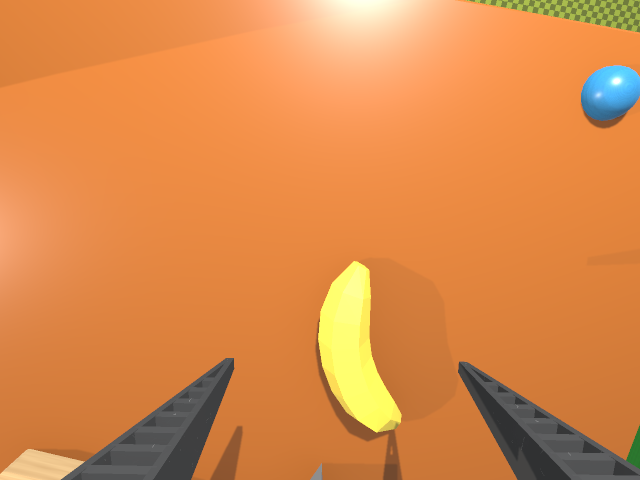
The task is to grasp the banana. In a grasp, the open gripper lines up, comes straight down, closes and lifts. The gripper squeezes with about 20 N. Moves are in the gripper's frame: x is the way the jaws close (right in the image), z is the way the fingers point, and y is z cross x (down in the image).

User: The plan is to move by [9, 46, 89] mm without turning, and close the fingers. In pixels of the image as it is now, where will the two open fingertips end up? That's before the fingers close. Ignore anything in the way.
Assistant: [280, 356] and [417, 358]

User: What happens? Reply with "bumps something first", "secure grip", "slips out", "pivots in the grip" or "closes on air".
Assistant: secure grip

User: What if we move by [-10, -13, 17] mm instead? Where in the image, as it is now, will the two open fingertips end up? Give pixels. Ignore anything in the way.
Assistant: [221, 319] and [425, 322]

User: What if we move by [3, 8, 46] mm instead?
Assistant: [261, 333] and [432, 335]

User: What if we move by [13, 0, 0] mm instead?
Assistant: [263, 363] and [488, 367]
